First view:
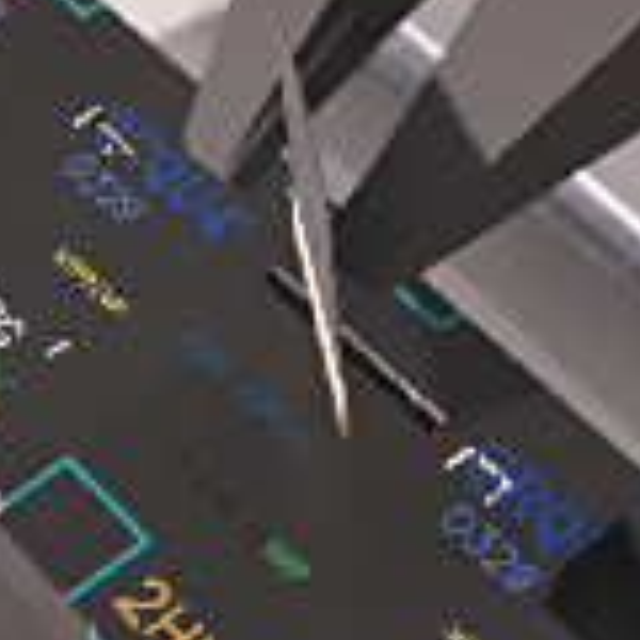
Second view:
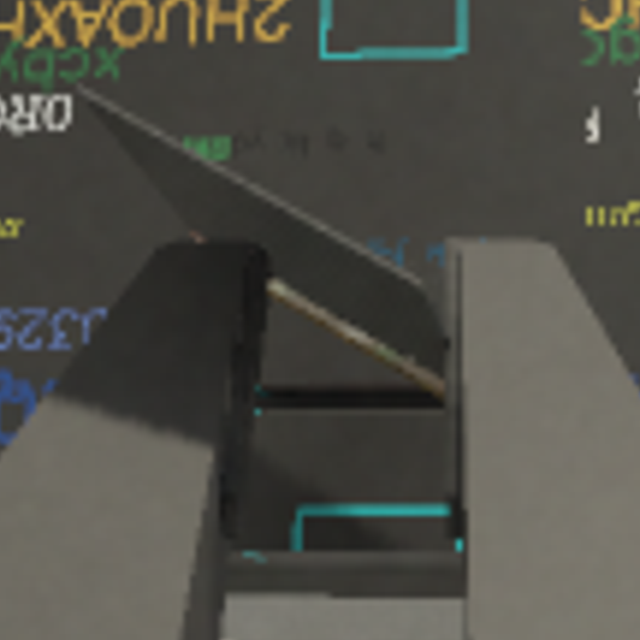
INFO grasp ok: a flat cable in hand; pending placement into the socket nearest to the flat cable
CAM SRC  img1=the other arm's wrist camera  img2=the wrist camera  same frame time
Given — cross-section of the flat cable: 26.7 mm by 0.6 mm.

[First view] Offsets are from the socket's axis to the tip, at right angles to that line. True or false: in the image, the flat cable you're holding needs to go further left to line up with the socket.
False
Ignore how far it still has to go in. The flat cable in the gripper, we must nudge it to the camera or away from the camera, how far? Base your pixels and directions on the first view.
Away from the camera, 2.9 mm.
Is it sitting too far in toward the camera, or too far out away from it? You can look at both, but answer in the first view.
Too far in toward the camera
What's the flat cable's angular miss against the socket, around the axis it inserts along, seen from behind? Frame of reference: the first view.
30 degrees clockwise
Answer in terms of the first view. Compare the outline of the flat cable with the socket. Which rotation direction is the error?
Clockwise
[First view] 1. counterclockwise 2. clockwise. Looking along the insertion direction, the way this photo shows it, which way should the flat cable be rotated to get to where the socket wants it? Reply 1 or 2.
1
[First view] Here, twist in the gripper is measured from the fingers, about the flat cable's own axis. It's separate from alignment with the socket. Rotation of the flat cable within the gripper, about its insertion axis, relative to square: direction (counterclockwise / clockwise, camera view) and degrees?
clockwise, 31°
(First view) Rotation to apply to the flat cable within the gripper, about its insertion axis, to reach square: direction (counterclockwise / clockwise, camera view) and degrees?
counterclockwise, 31°
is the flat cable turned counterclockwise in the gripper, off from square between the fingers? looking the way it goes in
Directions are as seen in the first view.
no
